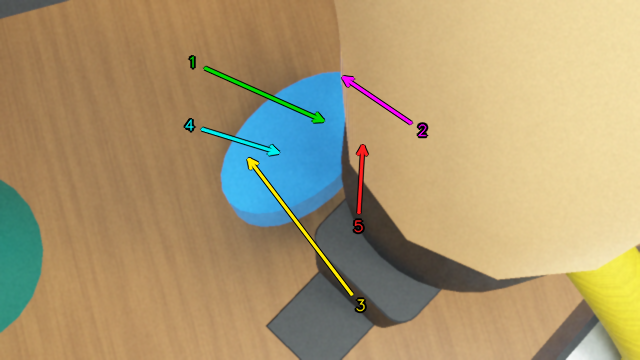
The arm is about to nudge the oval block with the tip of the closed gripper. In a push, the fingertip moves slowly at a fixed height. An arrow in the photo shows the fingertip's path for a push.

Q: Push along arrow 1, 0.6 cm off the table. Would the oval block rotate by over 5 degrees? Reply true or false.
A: true
